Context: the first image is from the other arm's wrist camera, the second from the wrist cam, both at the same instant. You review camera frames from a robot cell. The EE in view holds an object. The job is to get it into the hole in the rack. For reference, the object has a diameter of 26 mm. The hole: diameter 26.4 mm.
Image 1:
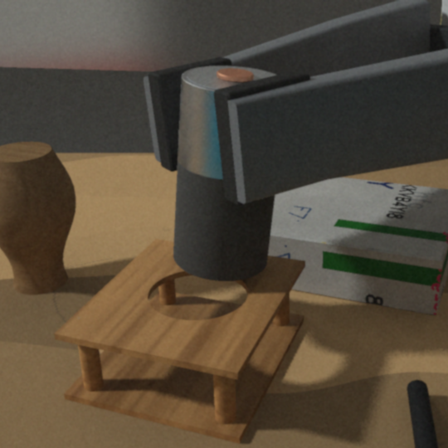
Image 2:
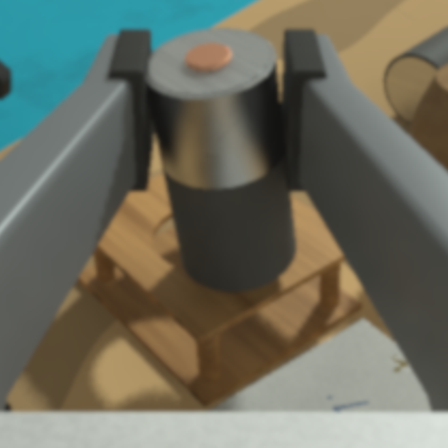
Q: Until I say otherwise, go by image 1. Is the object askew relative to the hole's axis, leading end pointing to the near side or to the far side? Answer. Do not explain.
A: Far side
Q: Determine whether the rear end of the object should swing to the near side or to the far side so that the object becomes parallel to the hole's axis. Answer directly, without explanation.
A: Far side
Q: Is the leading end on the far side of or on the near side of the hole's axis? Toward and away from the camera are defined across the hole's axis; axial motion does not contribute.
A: Far side
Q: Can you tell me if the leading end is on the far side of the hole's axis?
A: Yes
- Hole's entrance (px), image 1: (197, 293)
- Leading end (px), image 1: (220, 258)
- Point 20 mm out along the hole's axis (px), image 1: (194, 223)
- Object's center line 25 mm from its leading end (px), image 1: (227, 173)
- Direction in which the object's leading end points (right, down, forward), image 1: [-0.06, 0.89, 0.46]
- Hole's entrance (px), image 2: (207, 235)
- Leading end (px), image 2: (238, 250)
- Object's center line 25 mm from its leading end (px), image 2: (224, 162)
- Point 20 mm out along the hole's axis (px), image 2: (202, 164)
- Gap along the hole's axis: 4.0 mm
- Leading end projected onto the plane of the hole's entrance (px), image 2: (239, 264)
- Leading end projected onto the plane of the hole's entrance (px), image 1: (220, 270)
